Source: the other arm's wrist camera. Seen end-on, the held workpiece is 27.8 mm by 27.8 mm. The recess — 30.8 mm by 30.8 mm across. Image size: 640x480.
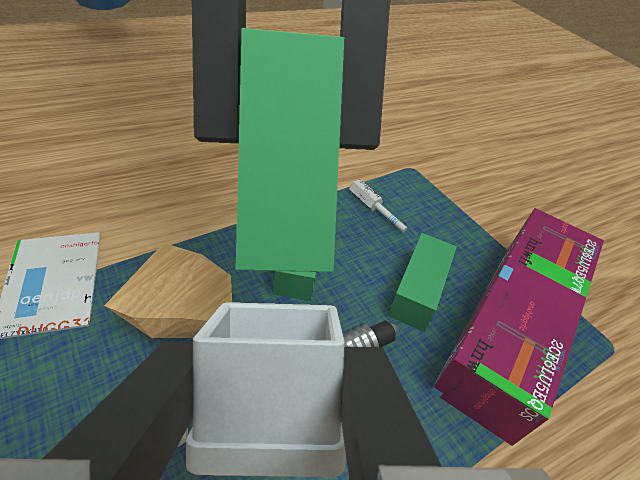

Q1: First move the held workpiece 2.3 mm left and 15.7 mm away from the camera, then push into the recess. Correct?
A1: No. That move goes the wrong way. Roll the held workpiece 5° clockwise, as seen from its rear end. Move the held workpiece 2.3 mm left and 15.7 mm towards the camera. Then guide it straight in.
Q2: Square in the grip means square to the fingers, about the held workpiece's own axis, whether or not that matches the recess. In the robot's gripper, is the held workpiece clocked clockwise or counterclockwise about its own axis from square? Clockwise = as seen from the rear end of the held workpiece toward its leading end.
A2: Counterclockwise
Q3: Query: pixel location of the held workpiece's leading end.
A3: (283, 263)
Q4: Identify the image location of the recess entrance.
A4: (274, 319)
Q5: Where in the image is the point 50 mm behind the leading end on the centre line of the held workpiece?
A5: (289, 102)
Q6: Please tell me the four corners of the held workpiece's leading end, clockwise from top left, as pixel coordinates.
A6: (242, 256), (322, 259), (333, 272), (235, 270)
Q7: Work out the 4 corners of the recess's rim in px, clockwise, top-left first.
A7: (230, 304), (326, 307), (331, 339), (206, 336)
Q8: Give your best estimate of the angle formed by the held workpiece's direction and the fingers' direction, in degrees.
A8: 7°
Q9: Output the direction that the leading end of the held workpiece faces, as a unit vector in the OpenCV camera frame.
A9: [-0.04, 1.00, 0.09]
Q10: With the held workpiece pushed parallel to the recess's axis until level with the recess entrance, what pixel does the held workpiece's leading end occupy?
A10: (282, 305)
